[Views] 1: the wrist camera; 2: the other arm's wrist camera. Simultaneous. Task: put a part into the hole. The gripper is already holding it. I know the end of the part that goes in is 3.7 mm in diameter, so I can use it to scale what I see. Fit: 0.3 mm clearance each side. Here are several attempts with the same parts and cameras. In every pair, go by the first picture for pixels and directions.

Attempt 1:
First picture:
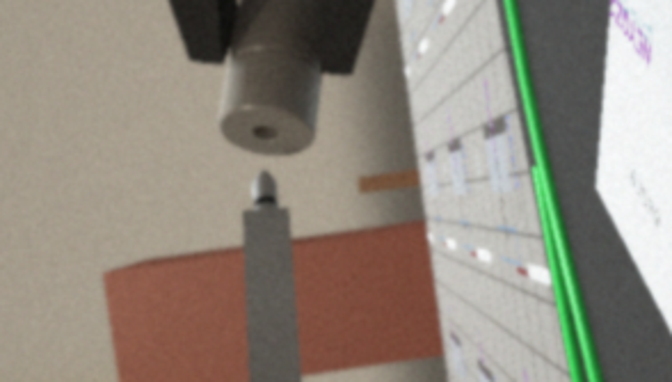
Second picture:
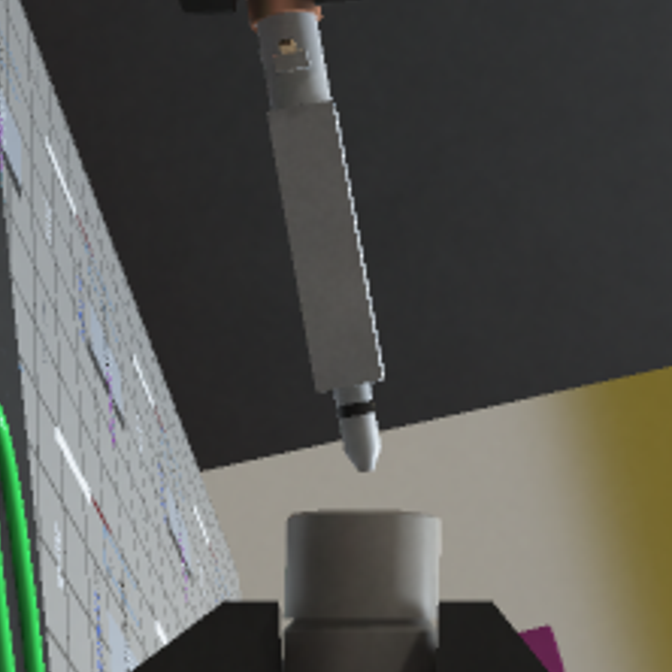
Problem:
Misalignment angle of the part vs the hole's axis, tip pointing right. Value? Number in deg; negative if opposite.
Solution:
-9

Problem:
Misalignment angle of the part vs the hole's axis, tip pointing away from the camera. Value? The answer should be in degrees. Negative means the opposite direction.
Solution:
12

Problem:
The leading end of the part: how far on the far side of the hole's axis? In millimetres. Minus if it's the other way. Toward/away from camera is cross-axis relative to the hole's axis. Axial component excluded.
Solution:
3.8
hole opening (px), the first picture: (266, 133)
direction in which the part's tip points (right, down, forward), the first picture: [-0.11, -0.82, 0.56]

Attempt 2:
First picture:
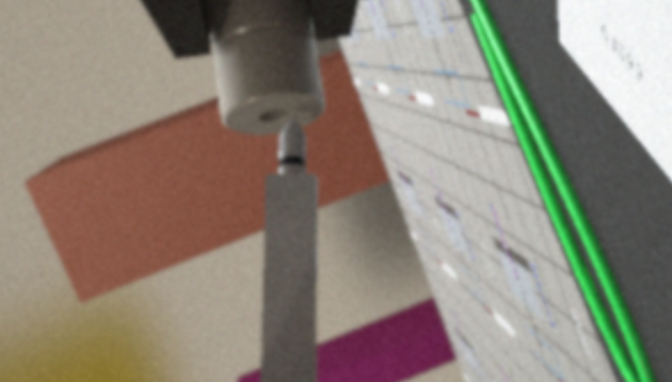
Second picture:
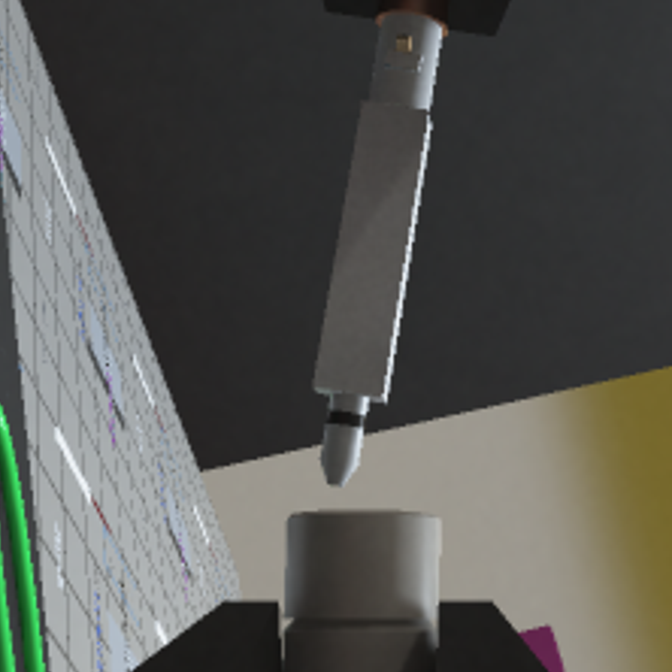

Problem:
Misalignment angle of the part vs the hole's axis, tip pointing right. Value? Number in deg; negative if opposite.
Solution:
9

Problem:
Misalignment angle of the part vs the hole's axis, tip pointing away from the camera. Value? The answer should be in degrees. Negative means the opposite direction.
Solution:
3

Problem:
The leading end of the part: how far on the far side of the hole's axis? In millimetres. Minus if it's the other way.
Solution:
-3.3
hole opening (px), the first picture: (274, 116)
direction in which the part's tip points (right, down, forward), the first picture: [-0.01, -0.95, 0.31]

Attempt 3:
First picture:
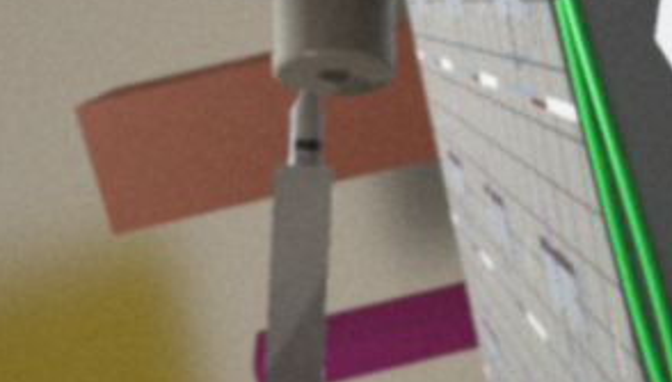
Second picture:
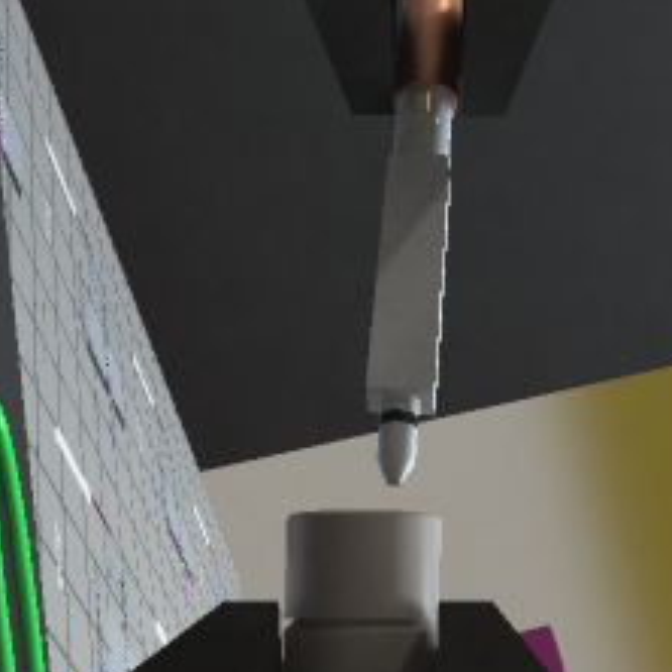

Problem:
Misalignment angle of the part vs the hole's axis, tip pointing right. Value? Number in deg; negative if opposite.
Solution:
3

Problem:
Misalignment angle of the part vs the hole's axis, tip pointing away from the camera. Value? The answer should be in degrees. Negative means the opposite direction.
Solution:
-17

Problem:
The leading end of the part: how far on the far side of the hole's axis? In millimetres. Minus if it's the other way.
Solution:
-2.5
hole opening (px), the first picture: (334, 76)
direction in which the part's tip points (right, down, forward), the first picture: [0.05, -1.00, -0.07]

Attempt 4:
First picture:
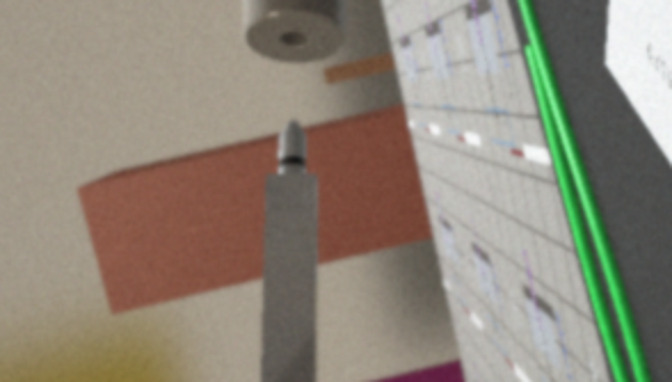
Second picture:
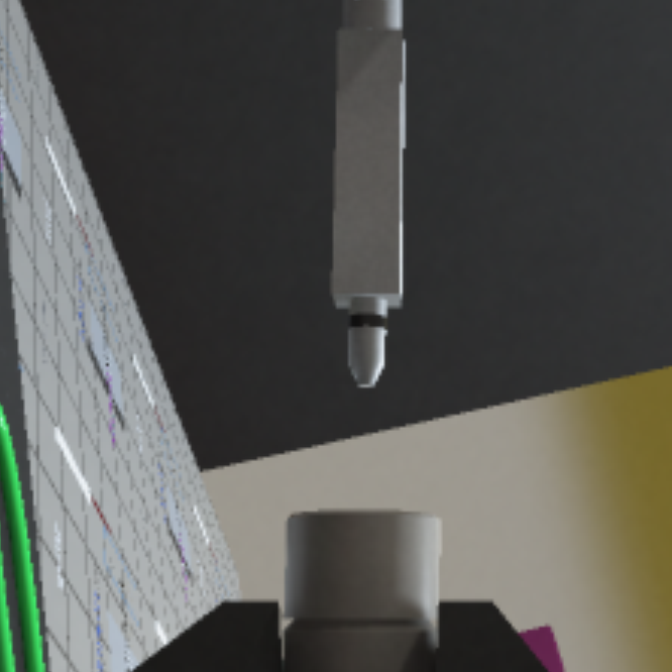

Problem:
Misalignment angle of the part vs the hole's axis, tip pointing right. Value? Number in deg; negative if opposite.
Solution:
0

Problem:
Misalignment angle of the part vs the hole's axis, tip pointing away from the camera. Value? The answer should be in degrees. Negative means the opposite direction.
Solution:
0

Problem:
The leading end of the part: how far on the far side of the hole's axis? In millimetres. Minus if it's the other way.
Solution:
0.0
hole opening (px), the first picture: (294, 39)
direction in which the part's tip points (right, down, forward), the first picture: [-0.01, -0.95, 0.31]

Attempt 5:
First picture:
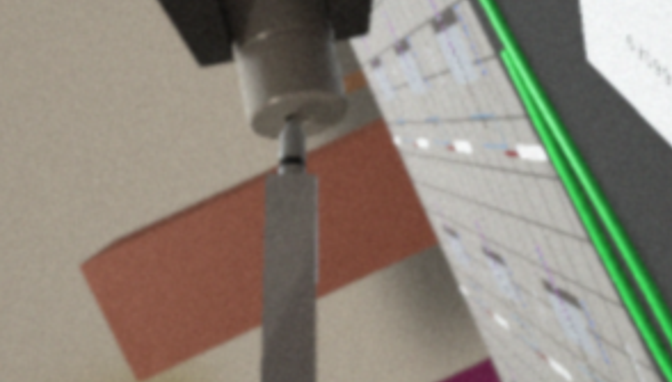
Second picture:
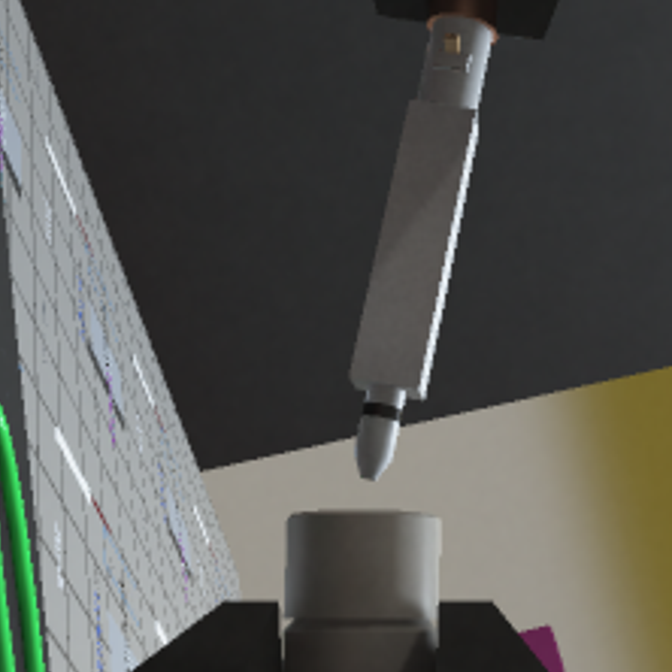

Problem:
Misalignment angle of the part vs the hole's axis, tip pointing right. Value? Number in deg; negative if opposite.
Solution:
11

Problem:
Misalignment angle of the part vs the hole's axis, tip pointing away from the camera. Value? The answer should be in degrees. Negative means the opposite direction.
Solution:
-1

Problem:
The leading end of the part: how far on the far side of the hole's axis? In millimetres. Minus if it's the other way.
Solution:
-5.3
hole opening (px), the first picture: (298, 118)
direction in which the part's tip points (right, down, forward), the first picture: [-0.01, -0.95, 0.31]
